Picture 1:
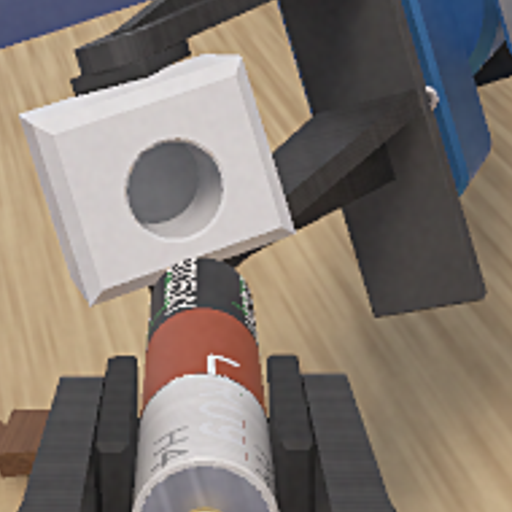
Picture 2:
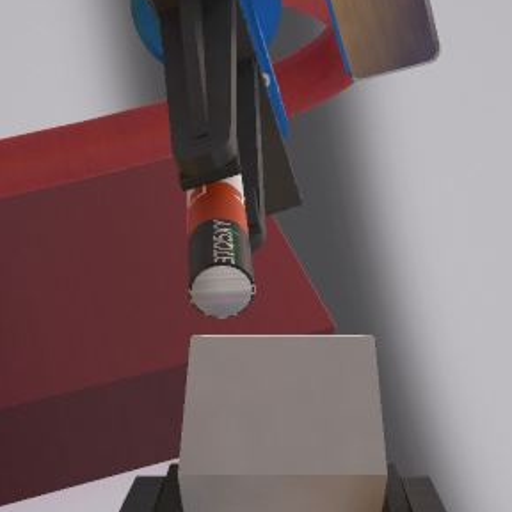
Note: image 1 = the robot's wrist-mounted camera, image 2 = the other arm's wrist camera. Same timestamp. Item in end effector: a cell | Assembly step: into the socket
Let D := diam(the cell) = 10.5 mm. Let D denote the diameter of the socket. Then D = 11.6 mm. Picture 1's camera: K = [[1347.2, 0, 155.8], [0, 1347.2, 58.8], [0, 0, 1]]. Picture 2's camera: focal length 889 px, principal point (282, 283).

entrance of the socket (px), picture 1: (176, 190)
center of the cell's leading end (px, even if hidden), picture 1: (201, 305)
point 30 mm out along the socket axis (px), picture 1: (237, 224)
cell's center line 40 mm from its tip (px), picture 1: (204, 500)
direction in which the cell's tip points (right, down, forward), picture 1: [0.03, -0.18, 0.98]
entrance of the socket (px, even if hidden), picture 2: (273, 387)
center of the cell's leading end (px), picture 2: (221, 291)
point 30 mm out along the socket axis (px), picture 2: (274, 236)
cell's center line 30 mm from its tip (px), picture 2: (216, 205)
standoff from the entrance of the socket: 22.1 mm
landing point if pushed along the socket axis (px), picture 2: (214, 406)
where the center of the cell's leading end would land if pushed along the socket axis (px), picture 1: (161, 268)
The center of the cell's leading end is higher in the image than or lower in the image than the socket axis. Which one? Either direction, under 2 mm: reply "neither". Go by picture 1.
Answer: lower
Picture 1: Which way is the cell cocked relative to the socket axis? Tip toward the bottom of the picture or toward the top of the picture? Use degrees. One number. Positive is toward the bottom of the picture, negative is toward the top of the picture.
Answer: -9
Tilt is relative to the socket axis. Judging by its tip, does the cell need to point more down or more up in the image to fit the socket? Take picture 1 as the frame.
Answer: down
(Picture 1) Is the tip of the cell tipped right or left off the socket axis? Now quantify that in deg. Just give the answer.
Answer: right, 12°
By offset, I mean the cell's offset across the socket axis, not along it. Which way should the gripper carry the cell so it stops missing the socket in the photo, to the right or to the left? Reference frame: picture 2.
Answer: It should carry it to the right.
